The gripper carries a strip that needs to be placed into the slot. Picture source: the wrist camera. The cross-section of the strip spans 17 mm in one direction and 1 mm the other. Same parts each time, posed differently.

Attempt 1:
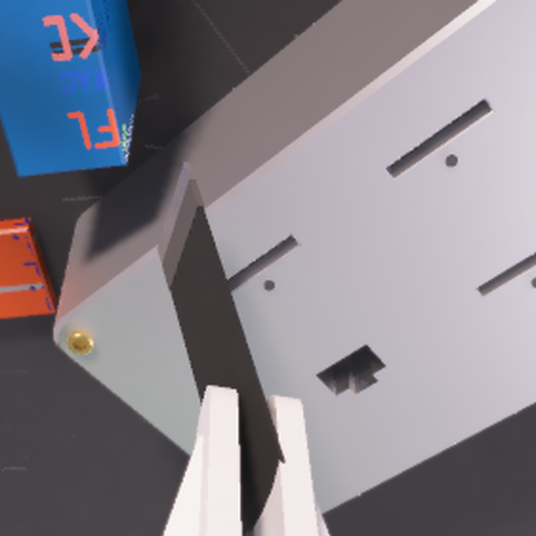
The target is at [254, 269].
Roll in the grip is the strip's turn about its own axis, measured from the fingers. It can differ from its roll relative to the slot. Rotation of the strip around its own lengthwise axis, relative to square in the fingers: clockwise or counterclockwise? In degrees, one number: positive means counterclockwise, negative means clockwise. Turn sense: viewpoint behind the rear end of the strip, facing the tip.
-6.5

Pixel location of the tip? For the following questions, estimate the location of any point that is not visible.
[173, 207]

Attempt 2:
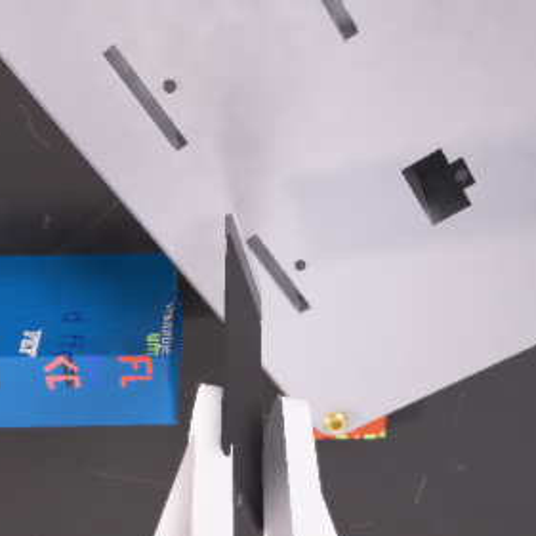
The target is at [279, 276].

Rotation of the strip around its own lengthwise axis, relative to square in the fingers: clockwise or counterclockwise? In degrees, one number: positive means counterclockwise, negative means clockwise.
+28.6

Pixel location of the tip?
[244, 246]

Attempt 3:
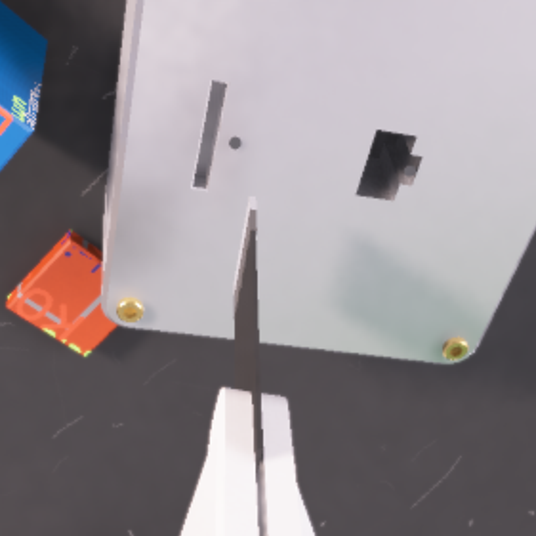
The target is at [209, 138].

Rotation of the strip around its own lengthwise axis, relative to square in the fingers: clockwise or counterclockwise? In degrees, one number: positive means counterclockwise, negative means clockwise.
+2.7

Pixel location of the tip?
[244, 242]

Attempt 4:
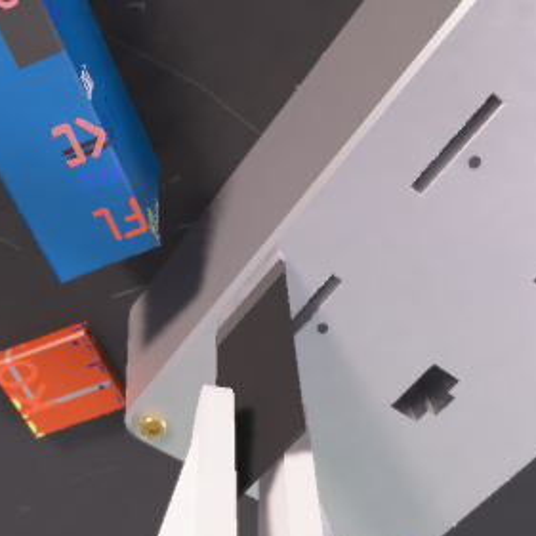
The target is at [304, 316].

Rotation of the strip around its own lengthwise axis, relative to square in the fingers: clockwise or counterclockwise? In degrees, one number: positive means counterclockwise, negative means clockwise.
-27.8

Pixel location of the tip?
[249, 287]
